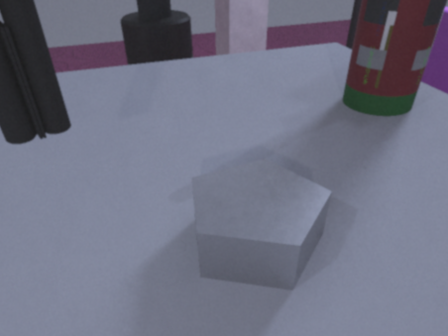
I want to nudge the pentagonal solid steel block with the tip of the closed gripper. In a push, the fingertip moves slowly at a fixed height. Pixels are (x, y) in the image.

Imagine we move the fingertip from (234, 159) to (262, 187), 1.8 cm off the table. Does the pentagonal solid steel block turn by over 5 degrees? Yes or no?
Yes
